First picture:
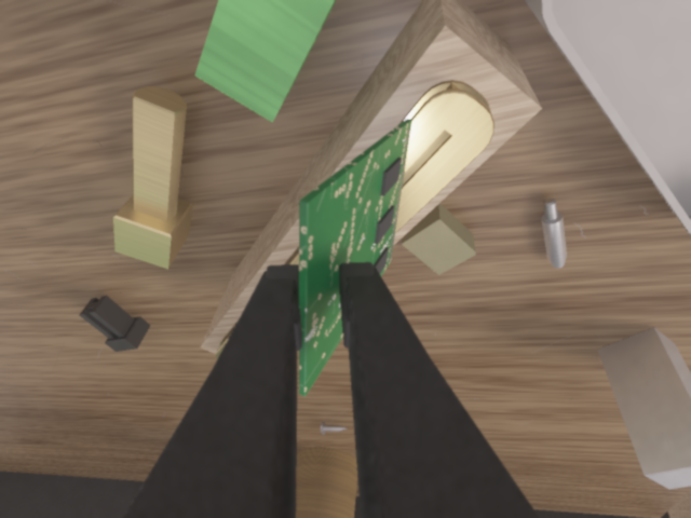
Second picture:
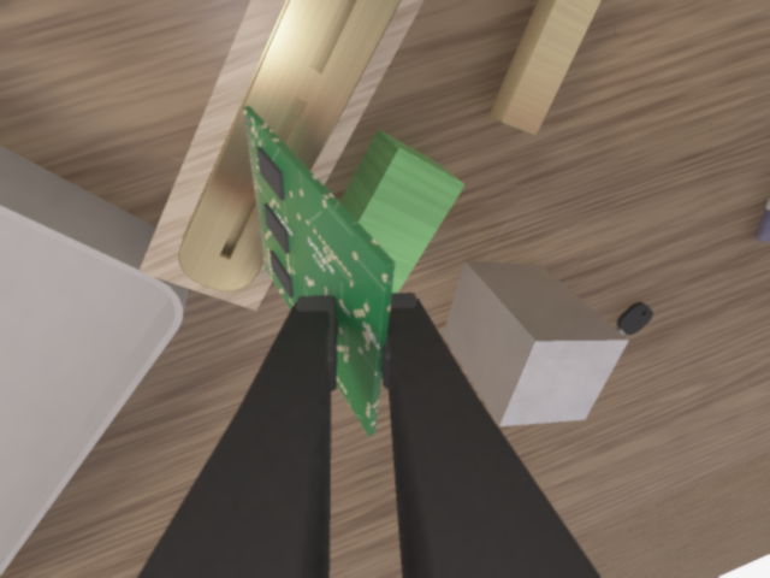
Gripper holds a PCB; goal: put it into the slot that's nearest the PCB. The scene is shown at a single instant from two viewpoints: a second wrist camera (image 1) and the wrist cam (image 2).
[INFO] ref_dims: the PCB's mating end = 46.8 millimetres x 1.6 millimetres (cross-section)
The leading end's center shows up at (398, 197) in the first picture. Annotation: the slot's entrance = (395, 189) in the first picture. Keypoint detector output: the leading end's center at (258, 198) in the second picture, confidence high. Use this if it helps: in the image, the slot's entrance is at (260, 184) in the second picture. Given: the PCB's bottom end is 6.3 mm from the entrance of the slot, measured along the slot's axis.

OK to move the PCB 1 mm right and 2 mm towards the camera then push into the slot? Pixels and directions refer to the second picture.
Not yet. Swing the PCB's back end 17.4° left and 10.8° towards the camera, pivoting on its leading end. Turn it 32.5° clockwise, as seen from its back end. Then make that move, and slide it straight in.
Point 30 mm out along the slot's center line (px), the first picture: (391, 253)
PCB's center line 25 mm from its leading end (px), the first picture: (369, 232)
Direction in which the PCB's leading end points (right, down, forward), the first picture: [0.40, -0.49, 0.78]
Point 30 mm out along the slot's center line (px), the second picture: (264, 228)
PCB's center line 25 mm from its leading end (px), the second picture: (297, 252)
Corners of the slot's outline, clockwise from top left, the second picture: (295, 96), (307, 103), (230, 259), (219, 255)
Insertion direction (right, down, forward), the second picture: [-0.26, -0.51, 0.82]
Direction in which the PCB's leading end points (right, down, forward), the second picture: [-0.52, -0.61, 0.60]
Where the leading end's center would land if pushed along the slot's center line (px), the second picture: (257, 190)
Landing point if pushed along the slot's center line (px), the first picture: (399, 185)
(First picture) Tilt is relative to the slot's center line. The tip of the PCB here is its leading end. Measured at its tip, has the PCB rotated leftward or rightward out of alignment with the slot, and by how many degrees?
Rightward, 15.9°
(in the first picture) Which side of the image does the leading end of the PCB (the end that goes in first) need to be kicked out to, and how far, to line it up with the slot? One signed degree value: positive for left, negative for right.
15.9°
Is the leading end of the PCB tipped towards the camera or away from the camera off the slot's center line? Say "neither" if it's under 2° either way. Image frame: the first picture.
Away
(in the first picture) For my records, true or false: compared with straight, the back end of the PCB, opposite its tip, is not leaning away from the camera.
True
